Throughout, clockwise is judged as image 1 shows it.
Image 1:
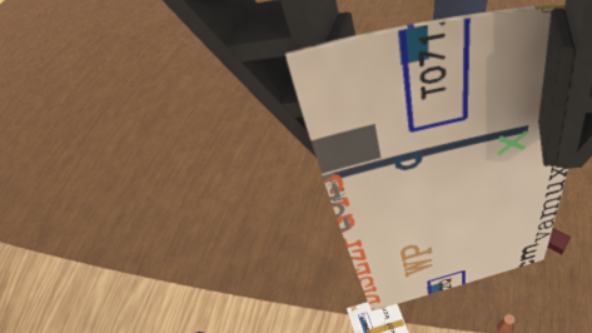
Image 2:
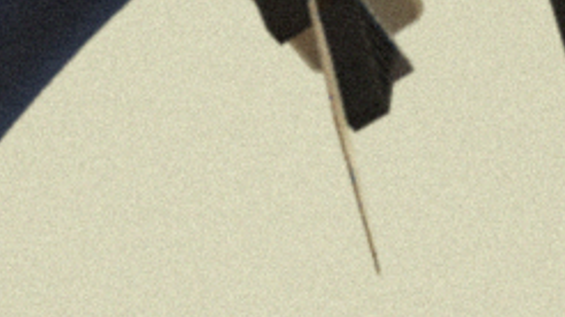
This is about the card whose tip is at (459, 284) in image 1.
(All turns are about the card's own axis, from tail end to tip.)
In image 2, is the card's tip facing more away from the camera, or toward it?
toward
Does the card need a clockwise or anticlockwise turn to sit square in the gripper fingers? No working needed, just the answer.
clockwise
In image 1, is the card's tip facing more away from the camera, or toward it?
away
